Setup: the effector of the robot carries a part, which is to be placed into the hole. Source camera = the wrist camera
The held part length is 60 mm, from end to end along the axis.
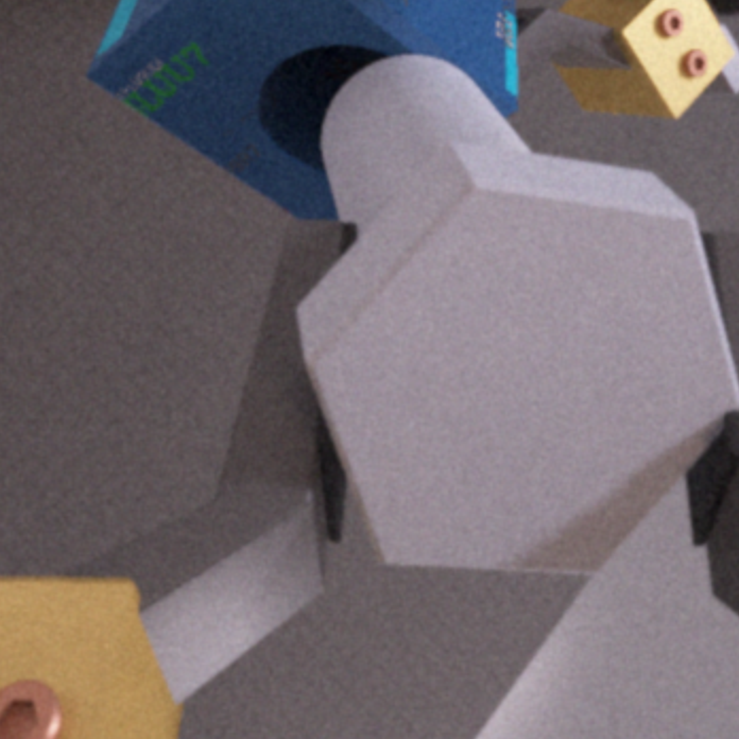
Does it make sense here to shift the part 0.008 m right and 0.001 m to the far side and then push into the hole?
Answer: No. That move goes the wrong way. Tilt the part's back end 9° left and 26° to the far side, pivoting on its tip. Move the part 0.008 m left and 0.001 m to the far side. Then push it straight in.
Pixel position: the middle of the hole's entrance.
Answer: [345, 113]
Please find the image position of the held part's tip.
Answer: [408, 138]
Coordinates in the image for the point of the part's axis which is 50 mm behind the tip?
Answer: [507, 327]
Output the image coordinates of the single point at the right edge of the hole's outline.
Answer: [432, 122]
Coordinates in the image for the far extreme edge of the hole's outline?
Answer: [339, 176]
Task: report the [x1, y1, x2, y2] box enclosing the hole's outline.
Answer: [257, 44, 432, 176]
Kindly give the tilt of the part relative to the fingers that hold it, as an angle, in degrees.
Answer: 35°
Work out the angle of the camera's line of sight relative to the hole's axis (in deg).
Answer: 41°
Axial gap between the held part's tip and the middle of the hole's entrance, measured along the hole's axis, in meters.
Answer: 0.005 m
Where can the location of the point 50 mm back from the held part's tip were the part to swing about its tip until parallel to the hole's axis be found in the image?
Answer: [373, 537]
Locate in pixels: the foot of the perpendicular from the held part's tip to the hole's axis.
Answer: [341, 140]
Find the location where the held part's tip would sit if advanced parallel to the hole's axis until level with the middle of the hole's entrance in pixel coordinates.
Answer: [410, 111]
